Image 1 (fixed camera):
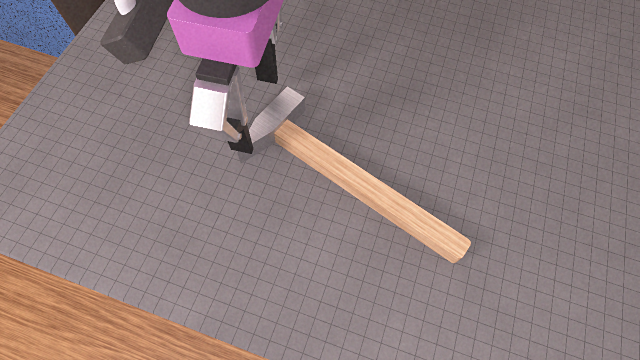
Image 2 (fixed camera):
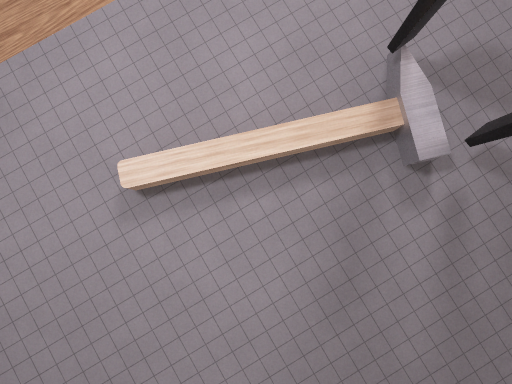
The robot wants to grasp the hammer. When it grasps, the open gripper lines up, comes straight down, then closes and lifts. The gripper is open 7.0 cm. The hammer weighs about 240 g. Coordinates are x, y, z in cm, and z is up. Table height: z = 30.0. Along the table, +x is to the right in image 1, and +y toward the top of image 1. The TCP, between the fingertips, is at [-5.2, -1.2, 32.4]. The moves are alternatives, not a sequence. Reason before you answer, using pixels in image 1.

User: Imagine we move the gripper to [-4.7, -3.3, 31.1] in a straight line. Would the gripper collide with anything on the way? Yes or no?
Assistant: Path of the gripper's tip: [255, 112] to [260, 140]
Height above the table: 2.4 cm to 1.1 cm
After 1.3 cm, a finger hits the hammer at [278, 95].
Answer: Yes

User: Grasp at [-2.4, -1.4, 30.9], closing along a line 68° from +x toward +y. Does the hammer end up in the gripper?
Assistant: Open fingertips: [271, 154] and [302, 94]
Their height above the table: 0.9 cm
Way in: clear.
The fingers overlap it by 1.1 cm from their tips.
Width at the pads: 5.3 cm
Once gripped, the pads press on it about 15° from head-on.
Weight: about 240 g
Center of mass: [286, 129], 1.0 cm horizontally from the middle of where it's gripped
The pads can hold that.
Answer: Yes.

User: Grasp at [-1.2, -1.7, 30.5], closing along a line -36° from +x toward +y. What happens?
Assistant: Open fingertips: [271, 110] and [331, 148]
Their height above the table: 0.5 cm
Way in: a finger hits the hammer at [328, 147].
Answer: A finger hits the hammer on the way in.

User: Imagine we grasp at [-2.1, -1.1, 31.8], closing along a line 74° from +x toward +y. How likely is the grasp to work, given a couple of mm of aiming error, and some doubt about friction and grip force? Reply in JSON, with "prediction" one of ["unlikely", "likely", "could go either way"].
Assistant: Open fingertips: [278, 148] and [301, 86]
Their height above the table: 1.8 cm
Way in: clear.
The fingers overlap it by 0.3 cm from their tips.
They meet a corner or a slope.
That's too steep for friction to hold.
Answer: {"prediction": "unlikely"}

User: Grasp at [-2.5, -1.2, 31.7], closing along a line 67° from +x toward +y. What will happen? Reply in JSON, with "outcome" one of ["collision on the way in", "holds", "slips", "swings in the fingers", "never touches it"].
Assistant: Open fingertips: [269, 148] and [301, 88]
Their height above the table: 1.7 cm
Way in: clear.
The fingers overlap it by 0.4 cm from their tips.
They meet a corner or a slope.
That's too steep for friction to hold.
Answer: {"outcome": "slips"}

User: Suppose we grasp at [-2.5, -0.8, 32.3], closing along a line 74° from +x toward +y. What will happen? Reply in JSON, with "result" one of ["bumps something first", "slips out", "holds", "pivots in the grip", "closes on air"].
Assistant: Open fingertips: [273, 141] and [297, 79]
Their height above the table: 2.3 cm
Way in: clear.
Between the pads: nothing. They close 0.3 cm short of it.
Answer: {"result": "closes on air"}
